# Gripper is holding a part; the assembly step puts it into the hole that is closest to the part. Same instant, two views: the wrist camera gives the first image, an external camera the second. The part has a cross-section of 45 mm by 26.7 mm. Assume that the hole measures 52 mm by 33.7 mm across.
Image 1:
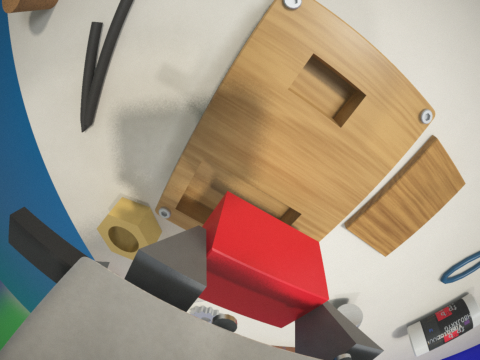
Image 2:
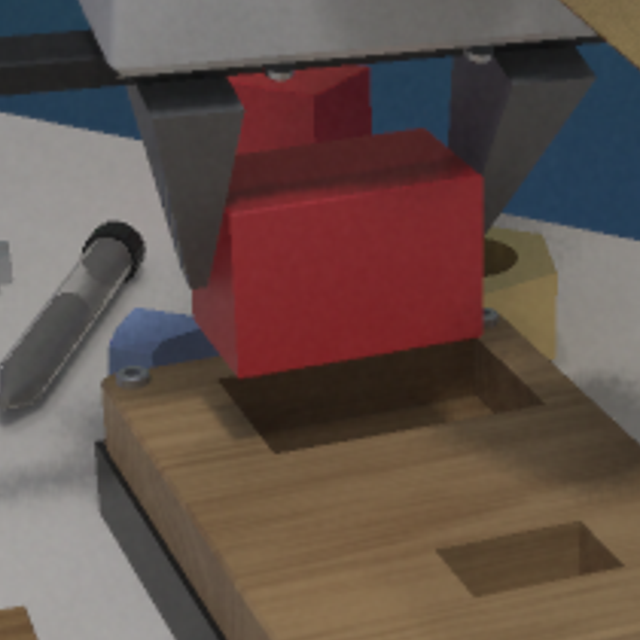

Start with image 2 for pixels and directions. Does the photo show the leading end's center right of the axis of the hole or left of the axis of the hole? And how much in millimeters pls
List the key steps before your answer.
Leading end at [336, 329], hole at [379, 391]
Gap along the axis ≈ 16.3 mm
Pushed straight in, it lands at [338, 412]
Its miss has a component of 41.0 px left
Scale that way ≈ 5.48 px/mm
Offset = 41.0 / 5.48 = 7.5 mm
So: left, 7.5 mm

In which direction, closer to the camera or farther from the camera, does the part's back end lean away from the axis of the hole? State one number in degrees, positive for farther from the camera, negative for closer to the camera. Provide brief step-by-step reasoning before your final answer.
If it were straight, the part would be seen about 66° from end-on
It's seen about 66° from end-on
Its back end leans 66 - 66 = 0°
So: 0

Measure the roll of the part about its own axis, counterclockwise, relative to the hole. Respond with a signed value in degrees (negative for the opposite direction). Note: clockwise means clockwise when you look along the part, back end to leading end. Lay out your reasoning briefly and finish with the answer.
Across its leading end, its midline runs from [217, 349] to [451, 309]
Matched to the hole, that would run from [217, 350] to [451, 309]
So it's rolled about 0°
So: 0

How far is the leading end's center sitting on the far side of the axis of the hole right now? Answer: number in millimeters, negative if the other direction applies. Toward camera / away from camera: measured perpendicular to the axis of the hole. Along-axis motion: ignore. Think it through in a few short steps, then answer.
Image 2: leading end at [336, 329], hole at [379, 391]
Image 1: leading end at [258, 238], hole at [236, 212]
Let g be the gap along the axis, d the offset away from image 2's camera, and s the offset to the right in image 2
s ≈ -7.5 mm
In image 2 it looks 11.1 mm out along the axis: 0.9 g + 0.43 d = 11.1
In image 1 it looks 11.1 mm across the axis (right is positive): -0.66 d - 0.75 s = 11.1
Solving: g = 16.3 mm, d = -8.3 mm
So: -8.3

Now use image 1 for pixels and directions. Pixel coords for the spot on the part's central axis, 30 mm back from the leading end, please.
[253, 297]

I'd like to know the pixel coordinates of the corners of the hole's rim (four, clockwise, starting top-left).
[204, 157], [301, 214], [261, 254], [175, 208]

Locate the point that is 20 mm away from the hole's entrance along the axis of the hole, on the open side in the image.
[230, 241]

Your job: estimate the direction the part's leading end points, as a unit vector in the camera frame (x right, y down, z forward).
[0.10, -0.51, 0.85]

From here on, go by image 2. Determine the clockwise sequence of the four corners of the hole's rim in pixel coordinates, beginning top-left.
[216, 379], [474, 334], [546, 404], [274, 454]

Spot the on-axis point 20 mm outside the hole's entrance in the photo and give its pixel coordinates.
[377, 290]

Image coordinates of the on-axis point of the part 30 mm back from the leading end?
[331, 169]

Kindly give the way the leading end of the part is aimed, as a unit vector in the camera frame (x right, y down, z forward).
[0.02, 0.87, 0.50]

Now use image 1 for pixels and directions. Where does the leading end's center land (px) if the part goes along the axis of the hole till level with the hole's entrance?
[259, 214]
